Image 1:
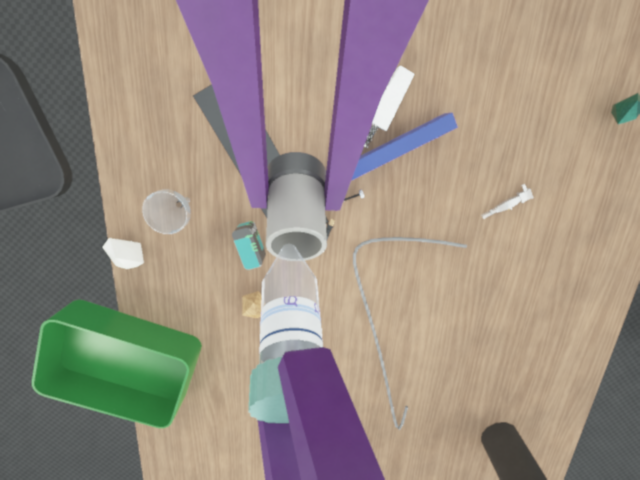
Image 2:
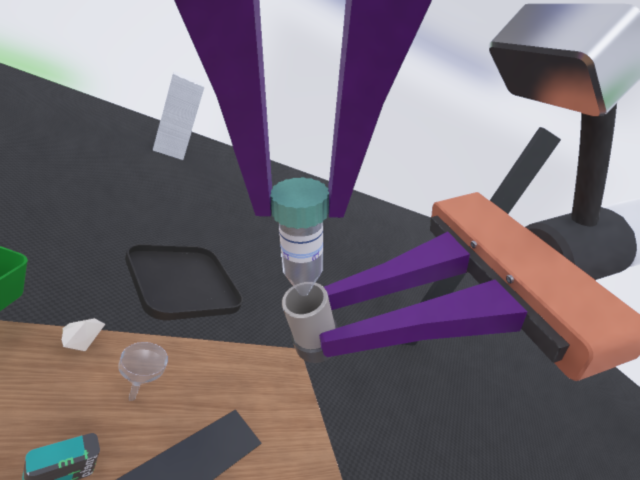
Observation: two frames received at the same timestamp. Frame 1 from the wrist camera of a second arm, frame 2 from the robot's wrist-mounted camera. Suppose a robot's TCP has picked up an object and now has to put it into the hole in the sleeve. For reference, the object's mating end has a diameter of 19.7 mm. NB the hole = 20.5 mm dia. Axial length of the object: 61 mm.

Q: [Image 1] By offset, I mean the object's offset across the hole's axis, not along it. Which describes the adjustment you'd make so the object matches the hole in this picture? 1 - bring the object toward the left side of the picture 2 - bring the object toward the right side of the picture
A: 2
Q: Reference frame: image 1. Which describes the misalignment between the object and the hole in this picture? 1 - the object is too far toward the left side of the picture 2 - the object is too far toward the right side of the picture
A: 1
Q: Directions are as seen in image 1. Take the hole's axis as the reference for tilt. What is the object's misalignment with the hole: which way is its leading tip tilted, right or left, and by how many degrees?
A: Left, 2 degrees
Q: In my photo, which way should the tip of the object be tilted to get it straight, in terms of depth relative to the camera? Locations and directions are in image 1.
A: Toward the camera
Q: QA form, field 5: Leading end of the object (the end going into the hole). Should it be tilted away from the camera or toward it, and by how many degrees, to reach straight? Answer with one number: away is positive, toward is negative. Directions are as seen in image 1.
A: -10°
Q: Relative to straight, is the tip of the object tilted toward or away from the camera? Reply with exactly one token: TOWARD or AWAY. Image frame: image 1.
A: AWAY
